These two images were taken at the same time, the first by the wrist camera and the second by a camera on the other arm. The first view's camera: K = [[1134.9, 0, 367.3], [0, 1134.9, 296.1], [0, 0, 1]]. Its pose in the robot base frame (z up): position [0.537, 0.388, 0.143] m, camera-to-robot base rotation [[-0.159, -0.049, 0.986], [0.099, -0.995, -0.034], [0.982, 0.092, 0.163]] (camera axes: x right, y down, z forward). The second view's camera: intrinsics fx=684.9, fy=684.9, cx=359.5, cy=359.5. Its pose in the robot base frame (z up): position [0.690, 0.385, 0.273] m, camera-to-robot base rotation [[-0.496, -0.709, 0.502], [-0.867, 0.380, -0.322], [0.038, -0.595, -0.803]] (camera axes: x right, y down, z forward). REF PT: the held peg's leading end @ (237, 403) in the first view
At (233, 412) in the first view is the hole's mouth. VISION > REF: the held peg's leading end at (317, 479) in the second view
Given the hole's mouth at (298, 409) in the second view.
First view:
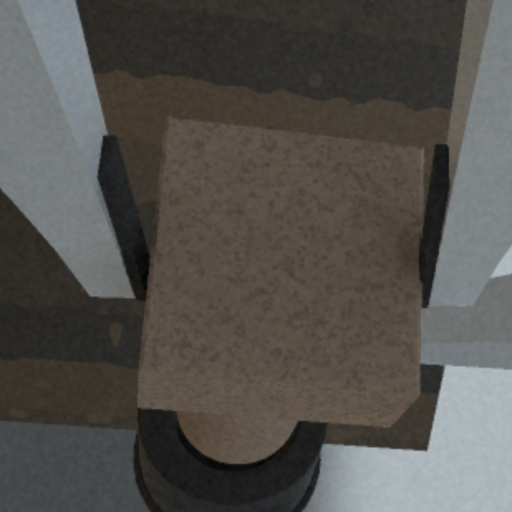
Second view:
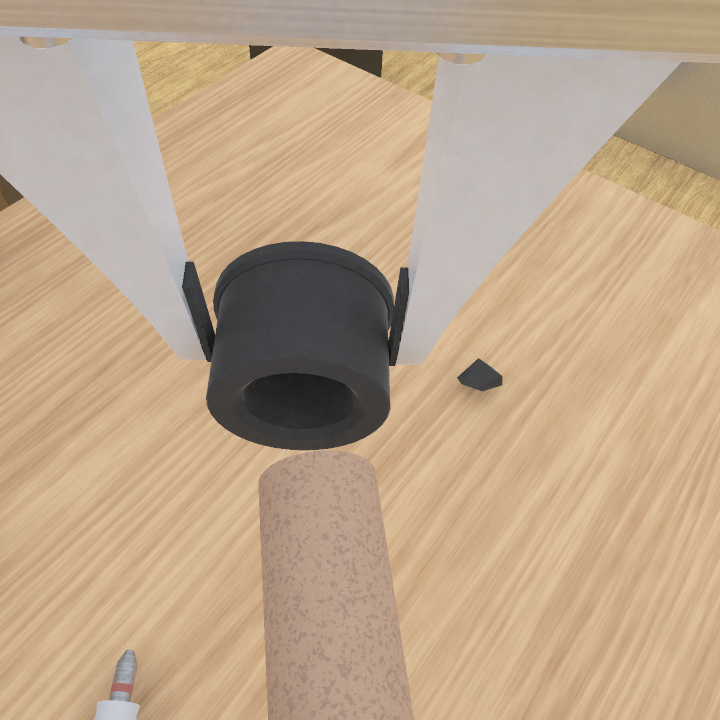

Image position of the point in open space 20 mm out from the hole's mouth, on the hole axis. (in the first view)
(239, 371)
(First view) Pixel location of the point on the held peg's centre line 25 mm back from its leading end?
(251, 364)
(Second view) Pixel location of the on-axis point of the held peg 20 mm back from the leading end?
(327, 585)
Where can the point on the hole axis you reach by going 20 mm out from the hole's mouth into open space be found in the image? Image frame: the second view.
(293, 503)
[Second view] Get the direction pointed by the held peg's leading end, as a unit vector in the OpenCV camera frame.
[-0.13, -0.80, 0.59]
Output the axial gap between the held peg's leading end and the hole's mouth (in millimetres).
15
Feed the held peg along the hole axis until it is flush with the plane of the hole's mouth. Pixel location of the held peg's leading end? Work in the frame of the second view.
(320, 409)
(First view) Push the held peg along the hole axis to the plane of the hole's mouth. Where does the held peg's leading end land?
(233, 433)
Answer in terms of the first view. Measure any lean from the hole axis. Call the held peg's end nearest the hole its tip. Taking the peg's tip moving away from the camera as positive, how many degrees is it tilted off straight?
7°
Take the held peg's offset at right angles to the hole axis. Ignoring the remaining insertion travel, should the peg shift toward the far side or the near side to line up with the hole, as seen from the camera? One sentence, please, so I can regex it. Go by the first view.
It should shift toward the far side.
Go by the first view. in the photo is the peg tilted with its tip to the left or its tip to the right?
left
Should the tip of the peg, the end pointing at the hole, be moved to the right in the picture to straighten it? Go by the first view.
Yes
